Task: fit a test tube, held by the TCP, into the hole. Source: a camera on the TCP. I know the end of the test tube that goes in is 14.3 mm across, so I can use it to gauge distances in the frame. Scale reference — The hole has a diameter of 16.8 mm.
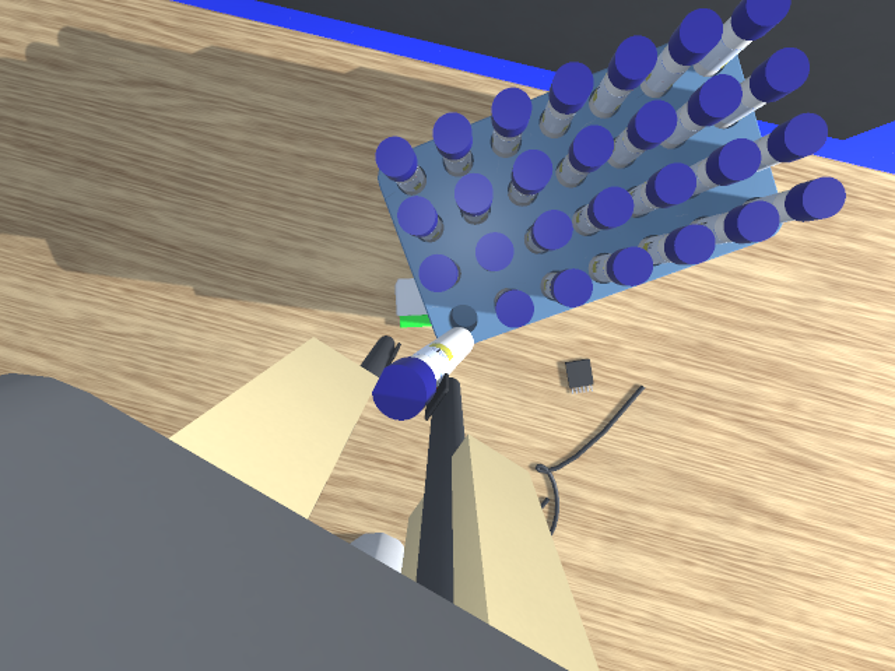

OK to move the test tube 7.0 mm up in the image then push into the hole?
Not yet. Swing the test tube's rear end 8.6° right and 2.0° up in the image, pivoting on its tip. Then make that move, and slide it straight in.
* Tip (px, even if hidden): (459, 341)
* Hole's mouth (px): (462, 319)
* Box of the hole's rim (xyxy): [448, 304, 477, 334]
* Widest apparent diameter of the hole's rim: 30 px
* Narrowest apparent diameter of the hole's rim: 30 px
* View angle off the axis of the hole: 5.7°
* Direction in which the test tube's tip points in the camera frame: [0.22, -0.16, 0.96]

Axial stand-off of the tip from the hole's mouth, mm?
Hard to tell from nearly end-on: roughly 26 to 54 mm. A look from the side would settle it.
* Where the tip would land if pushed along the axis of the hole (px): (462, 331)
